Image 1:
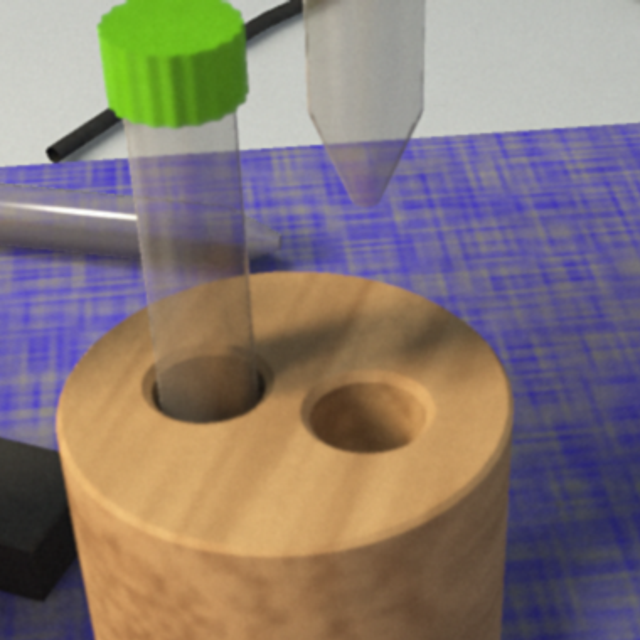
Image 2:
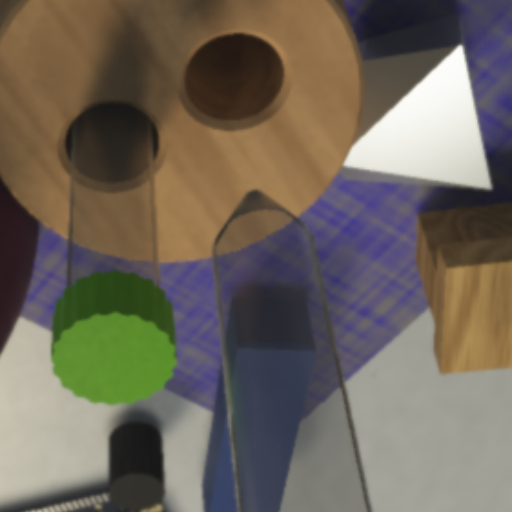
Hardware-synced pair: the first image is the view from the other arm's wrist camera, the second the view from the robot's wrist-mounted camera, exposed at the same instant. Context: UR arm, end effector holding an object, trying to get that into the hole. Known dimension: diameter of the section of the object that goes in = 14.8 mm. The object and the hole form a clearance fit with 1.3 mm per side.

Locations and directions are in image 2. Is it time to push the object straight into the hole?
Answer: Yes. It's lined up and straight, so guide it straight in.
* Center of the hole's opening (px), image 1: (367, 410)
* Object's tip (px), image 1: (365, 199)
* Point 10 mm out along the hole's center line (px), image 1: (366, 355)
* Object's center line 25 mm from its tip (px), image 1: (364, 19)
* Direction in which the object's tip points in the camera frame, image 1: [-0.02, 0.75, 0.66]
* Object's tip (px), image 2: (254, 199)
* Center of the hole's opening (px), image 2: (234, 81)
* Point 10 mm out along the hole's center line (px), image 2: (239, 112)
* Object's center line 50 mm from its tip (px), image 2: (291, 434)
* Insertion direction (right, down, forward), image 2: [0.04, -0.65, 0.76]
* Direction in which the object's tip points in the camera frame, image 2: [0.04, -0.64, 0.77]
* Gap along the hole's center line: 35.6 mm
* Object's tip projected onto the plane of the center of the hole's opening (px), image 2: (236, 80)
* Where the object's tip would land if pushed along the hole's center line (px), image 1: (369, 410)

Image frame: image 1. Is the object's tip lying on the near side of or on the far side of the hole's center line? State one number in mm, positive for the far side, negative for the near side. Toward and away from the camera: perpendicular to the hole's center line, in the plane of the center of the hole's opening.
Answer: -0.1
